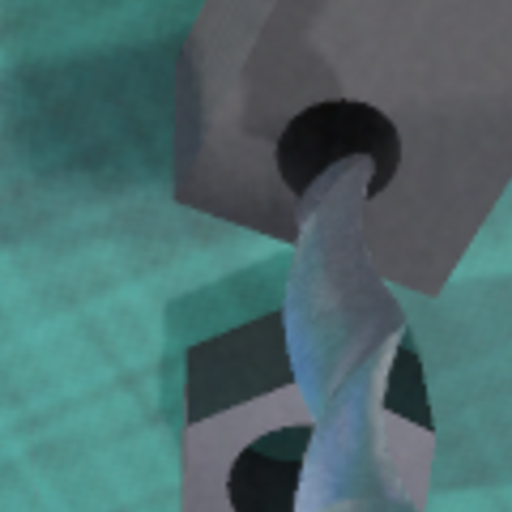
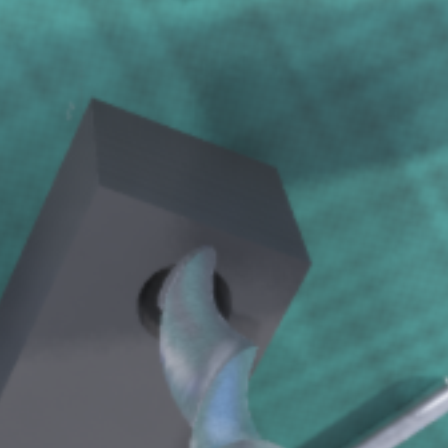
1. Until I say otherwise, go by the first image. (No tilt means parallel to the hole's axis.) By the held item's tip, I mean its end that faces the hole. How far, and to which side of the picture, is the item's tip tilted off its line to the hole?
2° to the right

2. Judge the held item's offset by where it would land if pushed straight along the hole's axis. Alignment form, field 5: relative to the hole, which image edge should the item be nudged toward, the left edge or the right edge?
Right edge

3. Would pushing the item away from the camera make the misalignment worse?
Yes

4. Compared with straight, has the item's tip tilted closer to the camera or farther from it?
Closer to the camera.

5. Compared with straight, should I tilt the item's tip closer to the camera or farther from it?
Farther from the camera.

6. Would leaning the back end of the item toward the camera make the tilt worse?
No
